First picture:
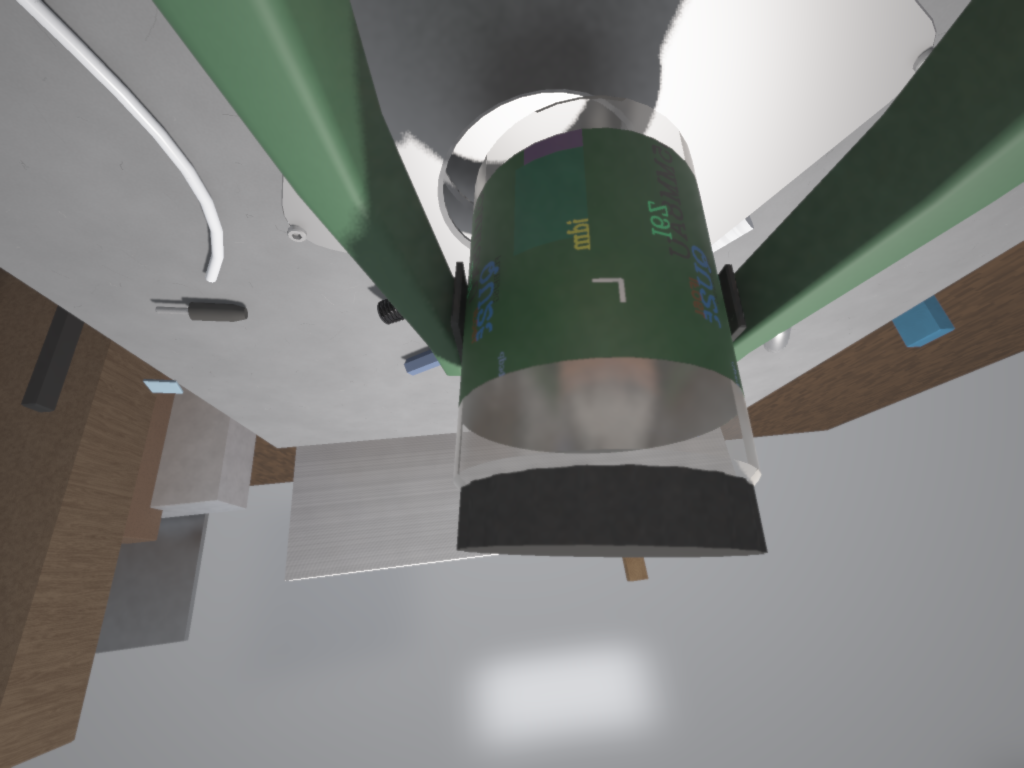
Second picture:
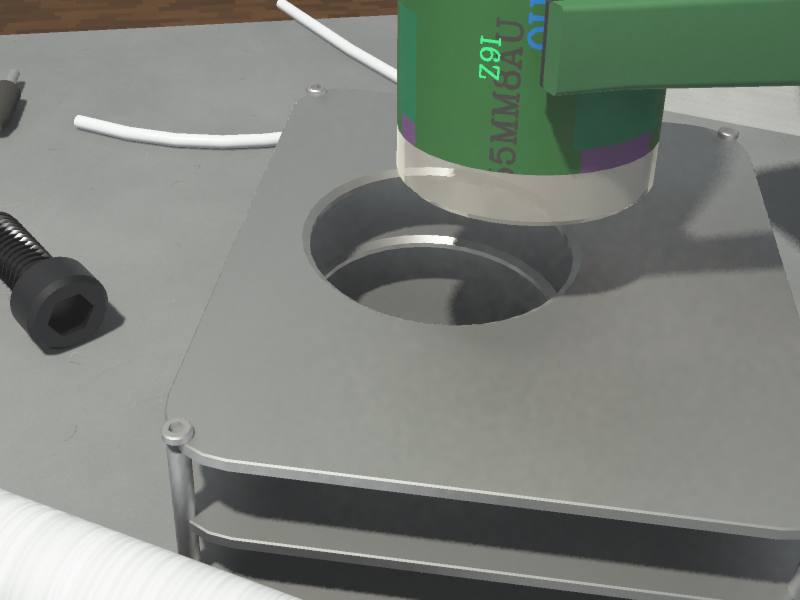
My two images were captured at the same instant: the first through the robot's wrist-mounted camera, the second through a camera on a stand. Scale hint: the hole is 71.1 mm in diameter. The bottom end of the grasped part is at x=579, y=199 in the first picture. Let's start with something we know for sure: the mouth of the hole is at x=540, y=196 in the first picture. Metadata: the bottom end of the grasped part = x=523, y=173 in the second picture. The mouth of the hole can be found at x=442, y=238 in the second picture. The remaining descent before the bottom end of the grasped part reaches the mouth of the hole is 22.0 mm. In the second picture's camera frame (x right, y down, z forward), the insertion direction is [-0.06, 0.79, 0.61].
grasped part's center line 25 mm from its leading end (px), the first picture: x=583, y=263
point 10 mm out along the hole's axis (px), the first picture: x=544, y=216
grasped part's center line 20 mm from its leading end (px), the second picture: x=529, y=98
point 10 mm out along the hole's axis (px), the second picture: x=445, y=206
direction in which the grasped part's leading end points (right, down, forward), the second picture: [-0.01, 0.87, 0.50]
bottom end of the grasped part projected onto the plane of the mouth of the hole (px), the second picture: x=513, y=244
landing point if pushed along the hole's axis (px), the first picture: x=567, y=151
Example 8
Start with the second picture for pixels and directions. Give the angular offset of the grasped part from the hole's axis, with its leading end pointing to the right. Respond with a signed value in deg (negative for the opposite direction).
+3.7
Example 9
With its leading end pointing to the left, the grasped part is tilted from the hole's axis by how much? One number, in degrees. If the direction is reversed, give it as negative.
-3.7
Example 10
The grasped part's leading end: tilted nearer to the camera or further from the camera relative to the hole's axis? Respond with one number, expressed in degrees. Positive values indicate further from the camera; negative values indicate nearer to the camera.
-6.9
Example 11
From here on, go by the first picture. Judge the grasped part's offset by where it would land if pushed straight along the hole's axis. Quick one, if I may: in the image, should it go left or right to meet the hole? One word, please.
left
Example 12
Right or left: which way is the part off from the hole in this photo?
It's off to the right.
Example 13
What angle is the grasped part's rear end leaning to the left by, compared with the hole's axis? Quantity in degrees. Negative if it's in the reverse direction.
+7.6
